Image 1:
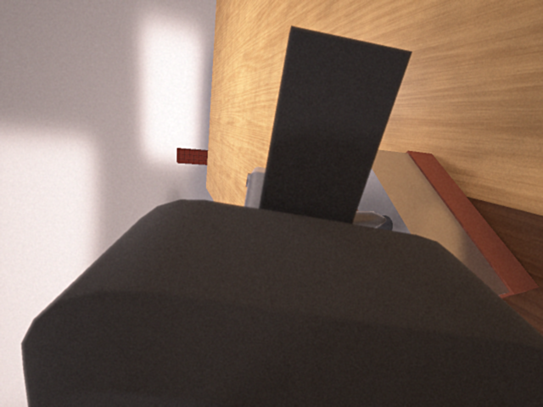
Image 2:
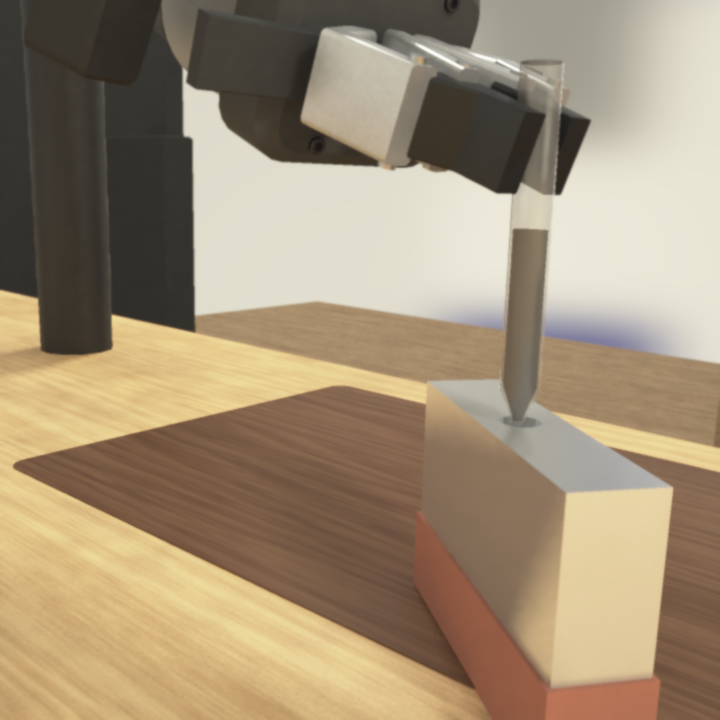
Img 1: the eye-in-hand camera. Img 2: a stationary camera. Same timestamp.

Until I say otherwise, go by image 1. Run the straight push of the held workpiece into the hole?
No. Shift the held workpiece 3 mm toward the bottom of the picture. Then push it straight in.
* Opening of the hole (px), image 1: (384, 224)
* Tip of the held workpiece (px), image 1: (384, 219)
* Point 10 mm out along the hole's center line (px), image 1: (370, 225)
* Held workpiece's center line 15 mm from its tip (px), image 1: (363, 220)
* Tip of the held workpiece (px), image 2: (517, 423)
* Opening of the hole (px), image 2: (520, 421)
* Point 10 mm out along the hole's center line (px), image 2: (523, 382)
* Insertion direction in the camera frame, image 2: [-0.03, 0.98, 0.20]
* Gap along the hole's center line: 0 mm
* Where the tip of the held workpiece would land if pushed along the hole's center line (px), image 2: (517, 424)
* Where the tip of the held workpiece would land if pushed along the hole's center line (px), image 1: (385, 219)

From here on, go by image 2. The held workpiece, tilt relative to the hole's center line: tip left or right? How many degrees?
0.0°
